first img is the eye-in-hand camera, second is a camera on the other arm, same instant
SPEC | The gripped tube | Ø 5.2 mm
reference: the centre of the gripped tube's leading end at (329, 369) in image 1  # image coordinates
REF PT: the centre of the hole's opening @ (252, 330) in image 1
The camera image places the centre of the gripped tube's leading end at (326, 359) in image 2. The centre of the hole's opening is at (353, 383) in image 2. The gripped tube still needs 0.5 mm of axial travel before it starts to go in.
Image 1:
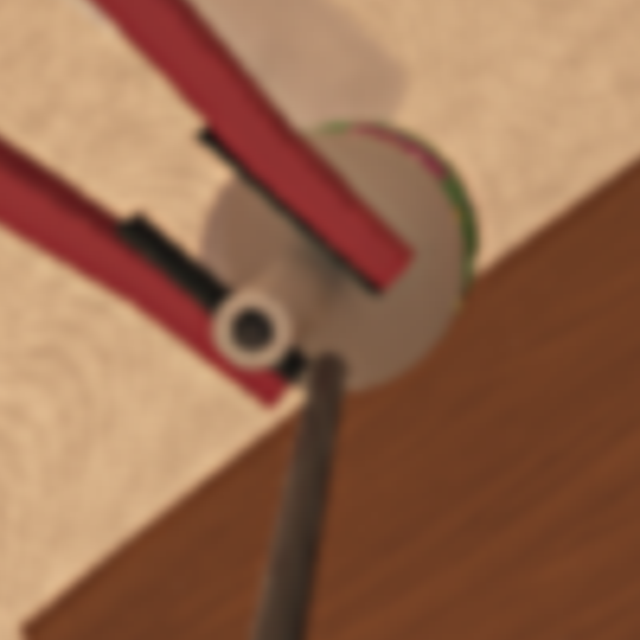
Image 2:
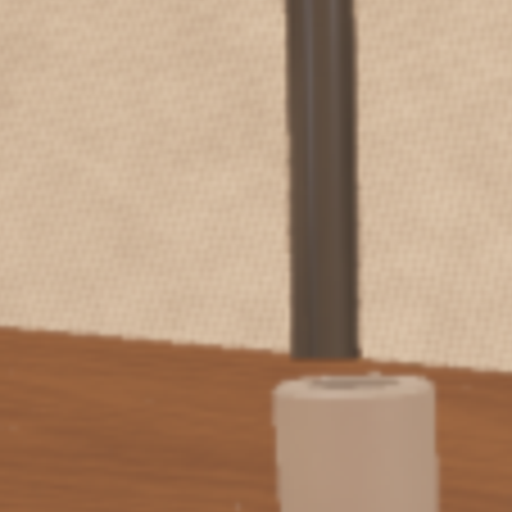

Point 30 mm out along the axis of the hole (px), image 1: (202, 375)
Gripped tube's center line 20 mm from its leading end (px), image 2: (321, 79)
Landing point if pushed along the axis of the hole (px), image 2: (326, 366)
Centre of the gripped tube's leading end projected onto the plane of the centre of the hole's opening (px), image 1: (329, 369)

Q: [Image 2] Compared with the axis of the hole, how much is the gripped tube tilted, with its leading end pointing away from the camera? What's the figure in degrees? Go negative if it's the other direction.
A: -8.3

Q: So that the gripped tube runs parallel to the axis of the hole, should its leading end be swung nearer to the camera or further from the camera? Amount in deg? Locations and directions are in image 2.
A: Further, 8.3°

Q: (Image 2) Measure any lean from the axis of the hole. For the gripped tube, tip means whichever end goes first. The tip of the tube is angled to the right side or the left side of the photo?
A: It is angled to the left side.

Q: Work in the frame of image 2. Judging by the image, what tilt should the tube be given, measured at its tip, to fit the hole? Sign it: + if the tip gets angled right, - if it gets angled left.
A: 2.0°

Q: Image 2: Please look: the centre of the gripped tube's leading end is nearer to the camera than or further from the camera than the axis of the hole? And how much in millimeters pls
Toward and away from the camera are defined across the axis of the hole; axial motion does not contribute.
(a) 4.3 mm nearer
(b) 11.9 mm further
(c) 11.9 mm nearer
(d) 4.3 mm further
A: b
